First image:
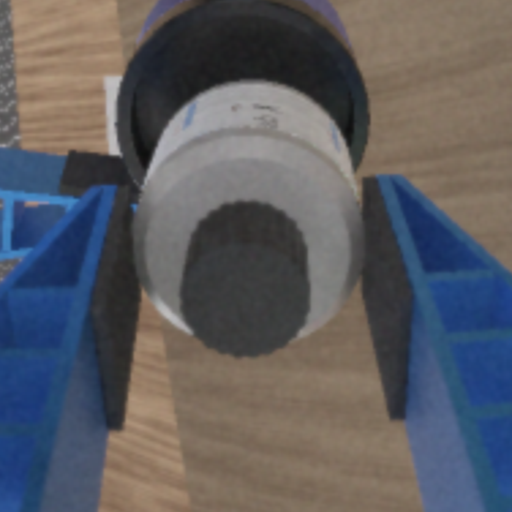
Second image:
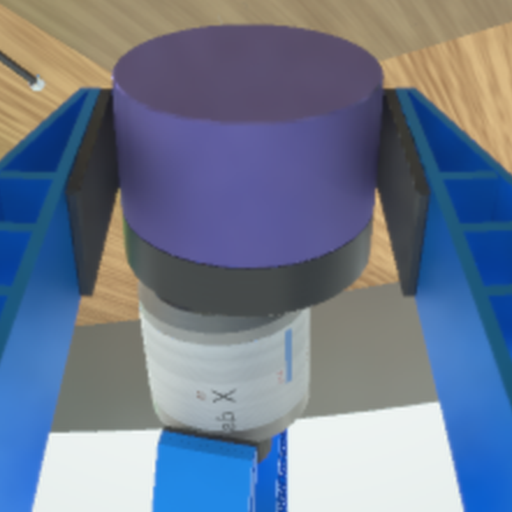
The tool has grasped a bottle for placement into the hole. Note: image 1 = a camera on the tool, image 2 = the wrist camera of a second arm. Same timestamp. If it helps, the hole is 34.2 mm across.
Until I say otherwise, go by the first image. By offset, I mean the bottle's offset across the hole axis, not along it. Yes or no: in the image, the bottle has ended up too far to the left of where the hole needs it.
No

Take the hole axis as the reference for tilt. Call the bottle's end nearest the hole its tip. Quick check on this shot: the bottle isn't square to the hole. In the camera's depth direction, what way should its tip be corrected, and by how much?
Toward the camera, 3°

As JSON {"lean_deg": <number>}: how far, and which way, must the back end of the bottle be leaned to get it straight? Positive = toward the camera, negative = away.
{"lean_deg": -3}

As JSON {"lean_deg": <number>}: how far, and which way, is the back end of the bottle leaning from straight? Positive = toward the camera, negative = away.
{"lean_deg": 3}

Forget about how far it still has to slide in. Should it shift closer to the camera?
Yes

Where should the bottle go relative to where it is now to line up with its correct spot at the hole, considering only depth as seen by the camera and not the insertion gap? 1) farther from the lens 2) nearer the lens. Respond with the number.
2

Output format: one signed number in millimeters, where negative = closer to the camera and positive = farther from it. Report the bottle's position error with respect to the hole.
4.6
